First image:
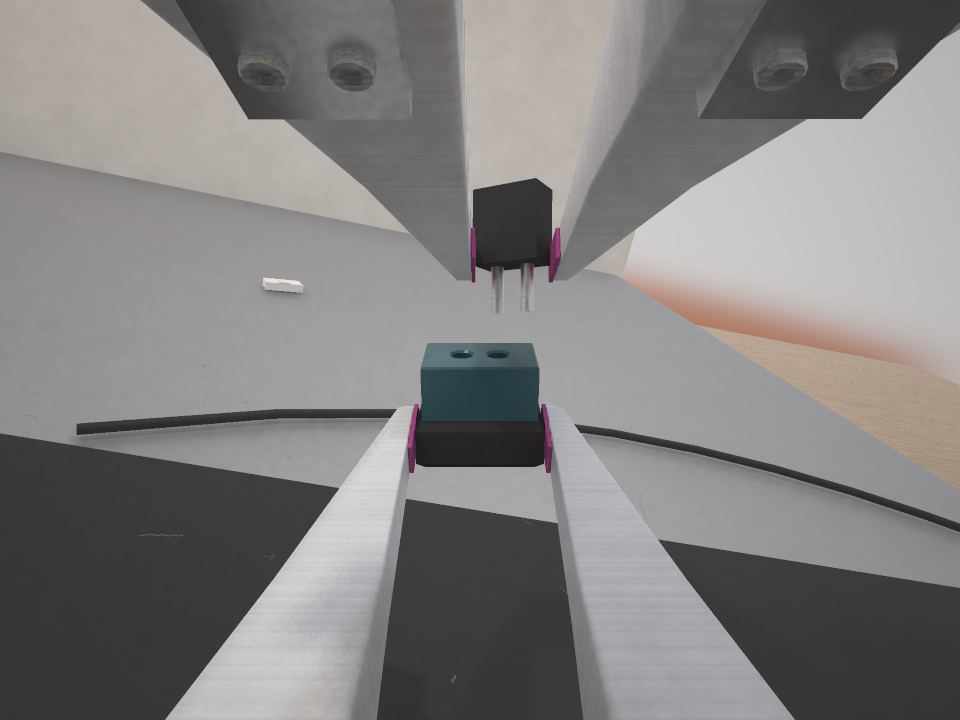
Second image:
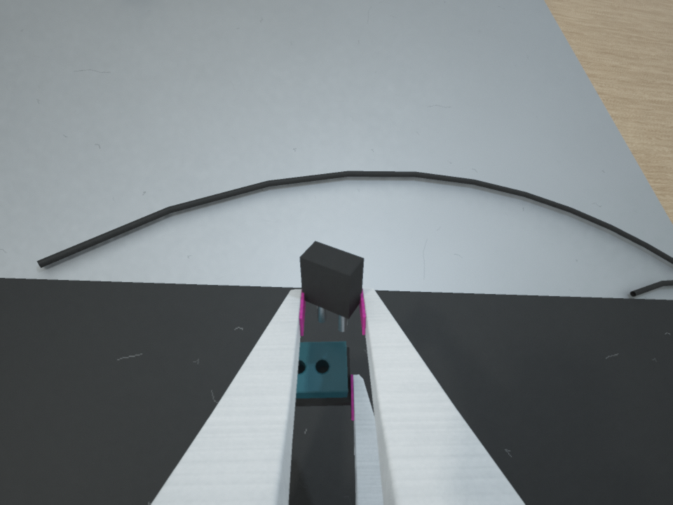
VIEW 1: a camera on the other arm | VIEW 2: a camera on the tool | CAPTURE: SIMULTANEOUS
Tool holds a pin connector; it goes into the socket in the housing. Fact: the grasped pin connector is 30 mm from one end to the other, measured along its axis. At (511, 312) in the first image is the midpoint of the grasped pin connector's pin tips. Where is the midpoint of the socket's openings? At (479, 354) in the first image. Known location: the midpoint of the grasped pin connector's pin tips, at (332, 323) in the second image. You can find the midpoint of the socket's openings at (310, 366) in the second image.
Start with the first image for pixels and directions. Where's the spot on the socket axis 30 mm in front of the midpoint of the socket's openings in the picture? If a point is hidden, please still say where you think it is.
(479, 217)
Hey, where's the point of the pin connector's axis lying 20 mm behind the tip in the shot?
(512, 230)
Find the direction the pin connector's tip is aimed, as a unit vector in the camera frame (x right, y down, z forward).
[-0.01, 1.00, -0.05]
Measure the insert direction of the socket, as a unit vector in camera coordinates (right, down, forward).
[0.00, 0.94, 0.34]
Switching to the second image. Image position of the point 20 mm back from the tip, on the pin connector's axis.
(331, 281)
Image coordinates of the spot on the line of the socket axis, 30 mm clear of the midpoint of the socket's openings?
(304, 342)
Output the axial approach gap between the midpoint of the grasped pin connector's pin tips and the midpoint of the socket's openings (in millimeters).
6.1 mm
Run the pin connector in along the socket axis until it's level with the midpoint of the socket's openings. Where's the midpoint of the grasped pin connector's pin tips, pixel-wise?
(332, 329)
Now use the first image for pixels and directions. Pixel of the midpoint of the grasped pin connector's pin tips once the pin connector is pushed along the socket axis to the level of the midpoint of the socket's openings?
(511, 336)
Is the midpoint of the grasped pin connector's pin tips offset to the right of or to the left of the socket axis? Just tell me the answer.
right
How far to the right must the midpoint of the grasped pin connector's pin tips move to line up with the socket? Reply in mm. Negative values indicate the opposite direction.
-7.3
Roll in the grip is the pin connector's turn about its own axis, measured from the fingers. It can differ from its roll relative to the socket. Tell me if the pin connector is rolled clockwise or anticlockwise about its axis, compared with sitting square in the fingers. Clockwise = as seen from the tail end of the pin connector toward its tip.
clockwise
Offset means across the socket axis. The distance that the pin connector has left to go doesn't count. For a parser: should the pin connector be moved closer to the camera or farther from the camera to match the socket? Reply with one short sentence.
It should be moved closer to the camera.
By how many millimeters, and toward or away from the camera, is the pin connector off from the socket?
13.1 mm away from the camera.
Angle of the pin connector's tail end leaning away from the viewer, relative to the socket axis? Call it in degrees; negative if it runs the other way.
23
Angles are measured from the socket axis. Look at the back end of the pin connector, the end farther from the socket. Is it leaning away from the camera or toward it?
Away
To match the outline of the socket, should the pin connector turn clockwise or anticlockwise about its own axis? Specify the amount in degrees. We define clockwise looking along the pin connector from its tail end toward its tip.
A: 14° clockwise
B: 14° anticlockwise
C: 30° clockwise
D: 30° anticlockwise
D
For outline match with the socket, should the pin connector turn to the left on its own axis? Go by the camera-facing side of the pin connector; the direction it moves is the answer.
no
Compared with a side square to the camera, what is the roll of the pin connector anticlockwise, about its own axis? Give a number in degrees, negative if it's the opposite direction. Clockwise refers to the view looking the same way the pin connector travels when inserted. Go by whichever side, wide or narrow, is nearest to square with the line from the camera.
-27
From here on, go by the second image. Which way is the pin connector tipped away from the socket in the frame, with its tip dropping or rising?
dropping
